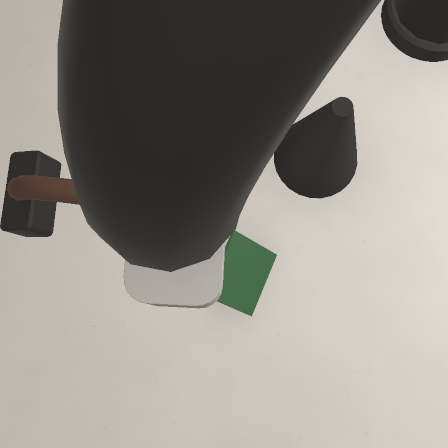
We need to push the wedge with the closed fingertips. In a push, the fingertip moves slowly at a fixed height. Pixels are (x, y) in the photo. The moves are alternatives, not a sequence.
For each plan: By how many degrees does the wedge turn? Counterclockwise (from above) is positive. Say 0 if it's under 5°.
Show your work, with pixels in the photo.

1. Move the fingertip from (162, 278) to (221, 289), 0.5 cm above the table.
Center of mass: (235, 271)
Looking along the push, its line passes 1.6 cm right of the center of mass.
Pushing on the right turns it counterclockwise.
Answer: 20

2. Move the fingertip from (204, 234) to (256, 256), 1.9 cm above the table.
Center of mass: (235, 271)
Looking along the push, its line passes 1.7 cm left of the center of mass.
Pushing on the left turns it clockwise.
Answer: -42
